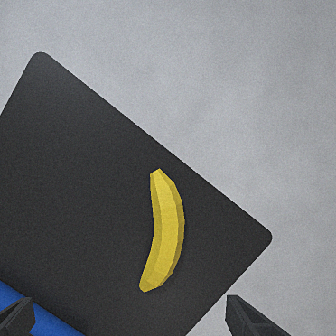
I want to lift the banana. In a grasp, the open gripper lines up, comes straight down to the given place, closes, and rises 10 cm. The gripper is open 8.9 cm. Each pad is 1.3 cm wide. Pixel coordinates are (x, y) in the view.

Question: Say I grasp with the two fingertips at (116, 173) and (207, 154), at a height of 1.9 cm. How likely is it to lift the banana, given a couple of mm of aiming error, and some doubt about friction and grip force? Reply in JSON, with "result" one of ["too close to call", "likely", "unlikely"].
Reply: {"result": "unlikely"}
